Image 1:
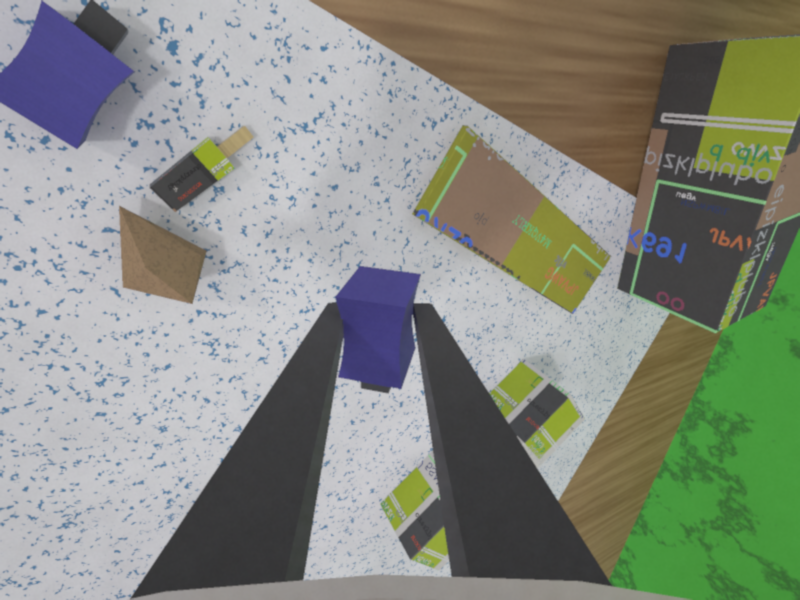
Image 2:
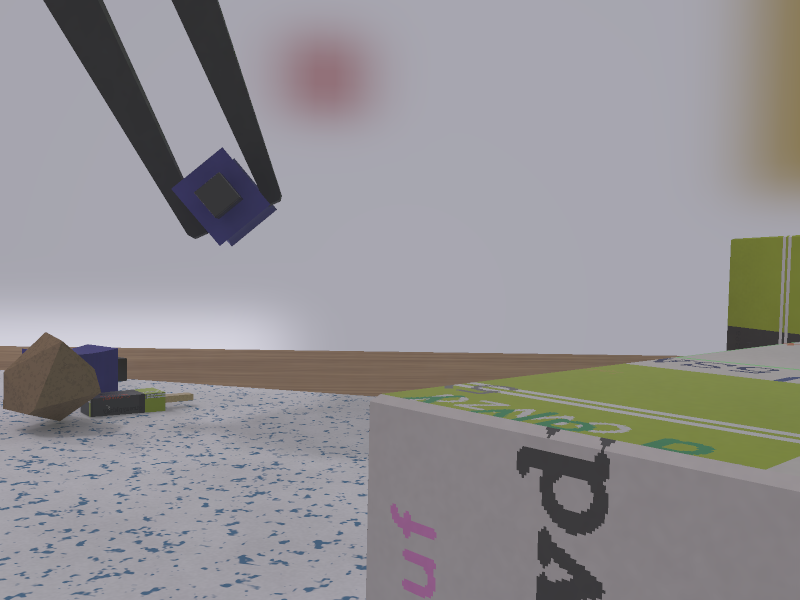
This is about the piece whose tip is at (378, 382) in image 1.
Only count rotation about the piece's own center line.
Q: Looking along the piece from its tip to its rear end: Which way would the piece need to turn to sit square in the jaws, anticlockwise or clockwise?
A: Clockwise
